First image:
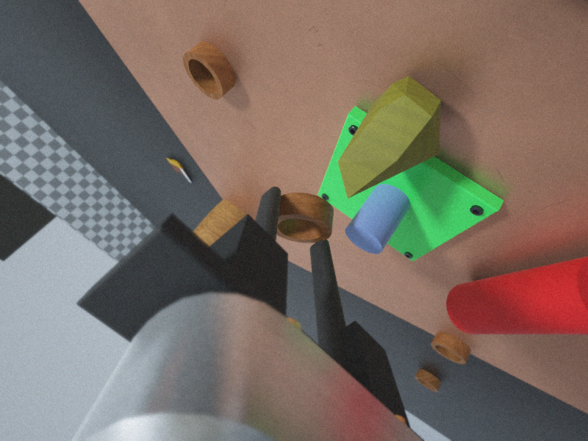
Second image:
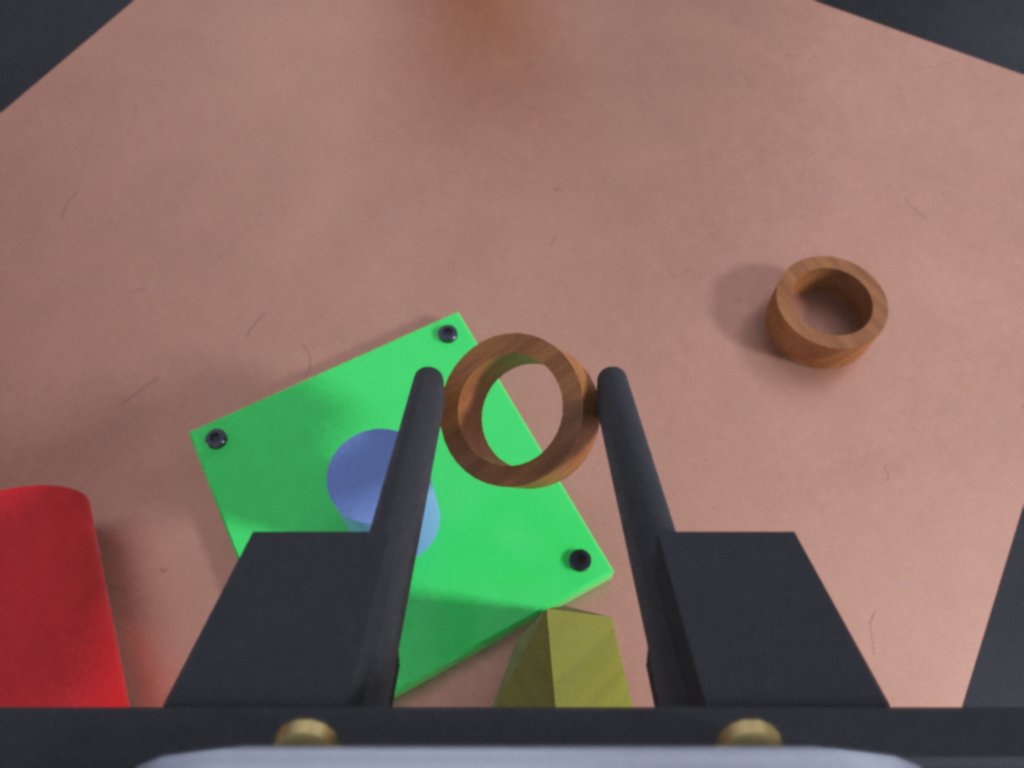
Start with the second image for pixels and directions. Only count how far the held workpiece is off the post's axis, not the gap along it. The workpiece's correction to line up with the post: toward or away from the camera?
Toward
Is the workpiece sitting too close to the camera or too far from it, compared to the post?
Too far
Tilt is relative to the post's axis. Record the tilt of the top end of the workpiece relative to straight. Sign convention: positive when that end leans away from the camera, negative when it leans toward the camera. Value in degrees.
-14°
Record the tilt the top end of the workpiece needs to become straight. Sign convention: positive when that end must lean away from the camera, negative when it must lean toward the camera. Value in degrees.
14°
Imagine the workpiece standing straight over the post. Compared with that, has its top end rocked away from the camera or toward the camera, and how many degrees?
Toward the camera, 14 degrees.
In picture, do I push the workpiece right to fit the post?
No
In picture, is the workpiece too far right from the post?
Yes
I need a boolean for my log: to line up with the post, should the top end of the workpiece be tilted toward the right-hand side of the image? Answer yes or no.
yes
